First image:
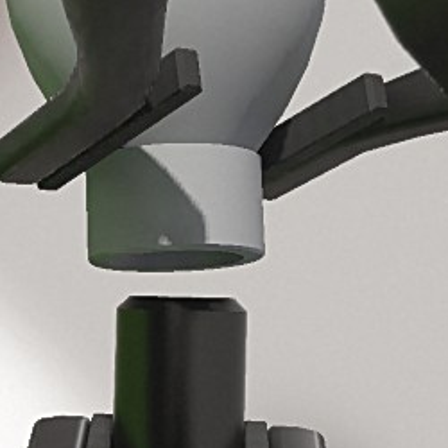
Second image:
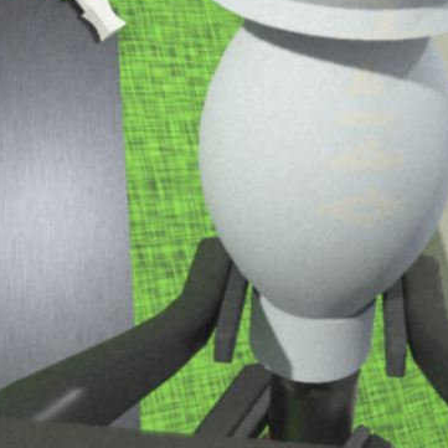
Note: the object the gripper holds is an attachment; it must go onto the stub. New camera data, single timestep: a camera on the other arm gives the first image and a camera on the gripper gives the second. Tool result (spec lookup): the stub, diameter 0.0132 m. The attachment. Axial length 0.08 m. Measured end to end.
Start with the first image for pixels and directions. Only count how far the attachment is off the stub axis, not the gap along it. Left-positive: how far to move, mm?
-0.7 mm
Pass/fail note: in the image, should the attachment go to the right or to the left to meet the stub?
To the right
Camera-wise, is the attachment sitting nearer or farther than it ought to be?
nearer
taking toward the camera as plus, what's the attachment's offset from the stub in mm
+1.3 mm
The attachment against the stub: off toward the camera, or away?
toward the camera
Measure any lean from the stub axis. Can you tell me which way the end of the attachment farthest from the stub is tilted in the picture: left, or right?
Left
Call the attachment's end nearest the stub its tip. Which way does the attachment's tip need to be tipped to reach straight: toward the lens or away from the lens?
Away from the lens, by 7°.
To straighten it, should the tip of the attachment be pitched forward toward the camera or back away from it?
The tip should be pitched back away from the camera.
